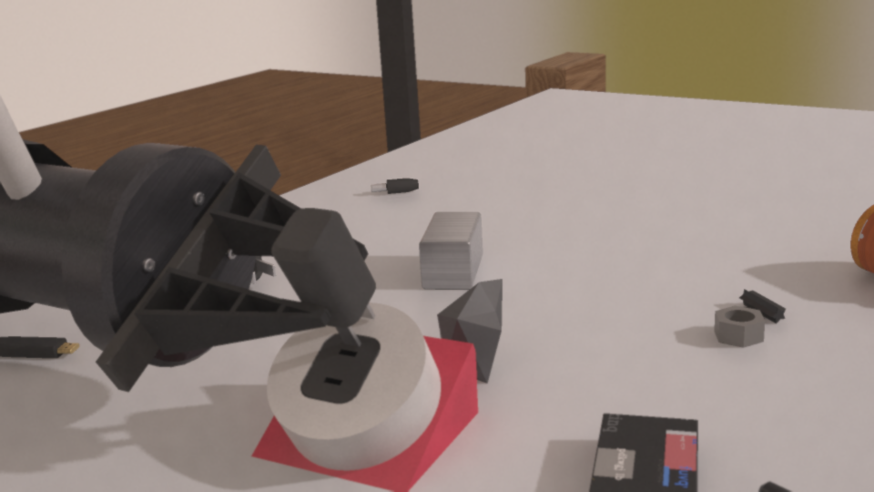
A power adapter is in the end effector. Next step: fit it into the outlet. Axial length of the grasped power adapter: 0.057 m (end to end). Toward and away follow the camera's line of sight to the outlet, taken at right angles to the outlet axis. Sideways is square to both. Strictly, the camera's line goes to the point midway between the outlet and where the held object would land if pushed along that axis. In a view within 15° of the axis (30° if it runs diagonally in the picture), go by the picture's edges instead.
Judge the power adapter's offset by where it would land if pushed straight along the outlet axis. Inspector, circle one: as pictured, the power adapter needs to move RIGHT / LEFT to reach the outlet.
Left
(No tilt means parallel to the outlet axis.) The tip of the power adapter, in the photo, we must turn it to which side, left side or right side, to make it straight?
left
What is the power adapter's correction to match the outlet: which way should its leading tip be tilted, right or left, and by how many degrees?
Left, 2 degrees
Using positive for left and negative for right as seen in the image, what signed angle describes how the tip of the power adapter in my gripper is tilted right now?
-2°
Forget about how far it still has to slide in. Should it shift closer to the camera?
Yes
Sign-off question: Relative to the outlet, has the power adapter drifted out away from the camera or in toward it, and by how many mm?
Out away from the camera, 11 mm
